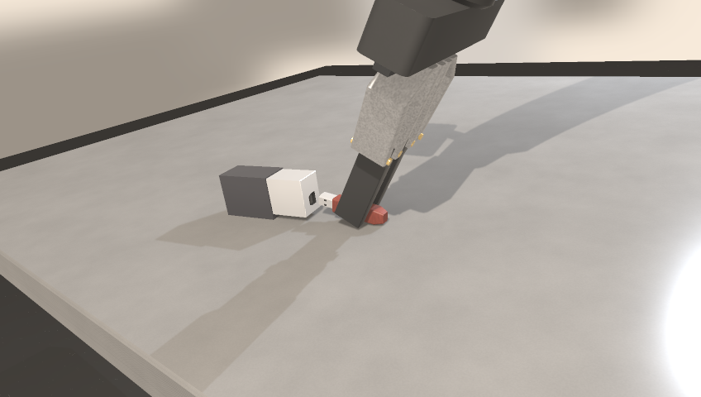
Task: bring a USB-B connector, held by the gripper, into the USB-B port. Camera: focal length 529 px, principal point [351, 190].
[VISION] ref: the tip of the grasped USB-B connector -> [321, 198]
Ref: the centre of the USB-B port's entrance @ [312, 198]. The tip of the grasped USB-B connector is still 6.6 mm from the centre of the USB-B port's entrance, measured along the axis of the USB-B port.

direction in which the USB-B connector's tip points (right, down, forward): [-0.85, -0.24, 0.47]
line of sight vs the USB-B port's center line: 56.8°
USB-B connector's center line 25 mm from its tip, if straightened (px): [352, 201]
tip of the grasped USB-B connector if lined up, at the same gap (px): [320, 199]
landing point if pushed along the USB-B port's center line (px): [313, 198]
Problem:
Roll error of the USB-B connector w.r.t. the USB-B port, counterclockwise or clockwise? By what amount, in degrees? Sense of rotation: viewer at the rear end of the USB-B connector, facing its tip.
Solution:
Hard to tell from this view: probably between 10.0° clockwise and 27.0° counterclockwise. I'd look again from closer, or from another side.
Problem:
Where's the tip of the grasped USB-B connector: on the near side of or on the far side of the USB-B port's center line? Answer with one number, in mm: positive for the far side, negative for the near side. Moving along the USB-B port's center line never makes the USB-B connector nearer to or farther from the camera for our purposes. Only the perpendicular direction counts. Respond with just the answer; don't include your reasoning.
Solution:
1.4
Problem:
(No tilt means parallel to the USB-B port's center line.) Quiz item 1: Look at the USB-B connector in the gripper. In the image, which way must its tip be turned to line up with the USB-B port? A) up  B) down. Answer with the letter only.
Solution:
B
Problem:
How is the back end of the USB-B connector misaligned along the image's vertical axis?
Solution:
Tilted down
